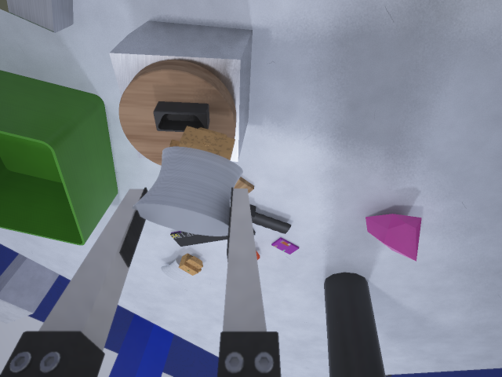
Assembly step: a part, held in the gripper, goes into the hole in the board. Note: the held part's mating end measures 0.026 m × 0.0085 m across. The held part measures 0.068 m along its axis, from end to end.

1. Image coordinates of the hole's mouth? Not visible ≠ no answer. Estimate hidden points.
(181, 122)
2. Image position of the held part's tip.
(212, 136)
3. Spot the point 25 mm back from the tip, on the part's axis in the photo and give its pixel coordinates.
(203, 161)
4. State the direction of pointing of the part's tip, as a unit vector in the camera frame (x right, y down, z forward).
[0.09, -0.68, 0.72]
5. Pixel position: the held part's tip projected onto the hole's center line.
(180, 124)
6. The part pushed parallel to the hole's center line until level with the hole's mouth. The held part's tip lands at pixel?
(212, 134)
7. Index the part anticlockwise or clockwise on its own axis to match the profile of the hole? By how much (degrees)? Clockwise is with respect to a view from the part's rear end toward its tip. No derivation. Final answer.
12 deg anticlockwise
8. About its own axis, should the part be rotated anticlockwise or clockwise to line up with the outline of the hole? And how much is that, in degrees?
12 deg anticlockwise
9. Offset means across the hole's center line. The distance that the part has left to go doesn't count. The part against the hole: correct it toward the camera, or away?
toward the camera
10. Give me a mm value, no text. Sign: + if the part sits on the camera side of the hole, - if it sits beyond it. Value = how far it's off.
-2.1
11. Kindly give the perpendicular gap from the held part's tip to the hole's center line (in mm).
19.9
